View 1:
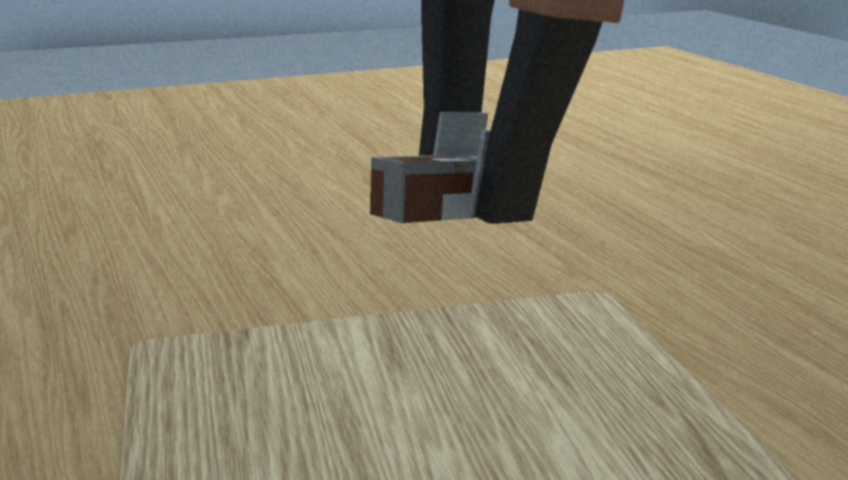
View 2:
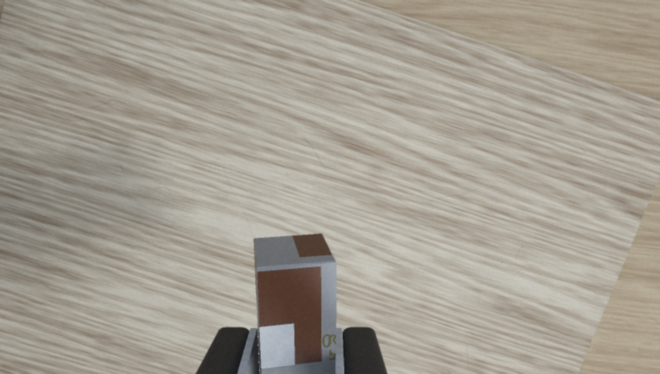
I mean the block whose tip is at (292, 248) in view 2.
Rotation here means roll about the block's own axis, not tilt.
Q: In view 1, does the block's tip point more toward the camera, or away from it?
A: toward

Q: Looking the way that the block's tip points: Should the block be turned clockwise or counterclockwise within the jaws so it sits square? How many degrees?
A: 11 degrees counterclockwise

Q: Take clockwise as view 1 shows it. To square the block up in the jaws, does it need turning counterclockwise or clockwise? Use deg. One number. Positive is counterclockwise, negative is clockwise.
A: -11
